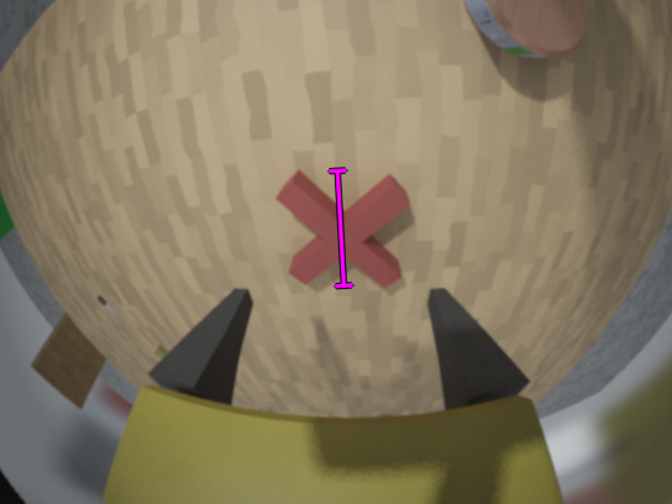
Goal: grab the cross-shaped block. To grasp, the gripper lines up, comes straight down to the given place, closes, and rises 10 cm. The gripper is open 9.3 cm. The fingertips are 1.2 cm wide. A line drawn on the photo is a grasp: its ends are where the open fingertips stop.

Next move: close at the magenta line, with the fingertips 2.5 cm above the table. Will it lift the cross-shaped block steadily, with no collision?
No
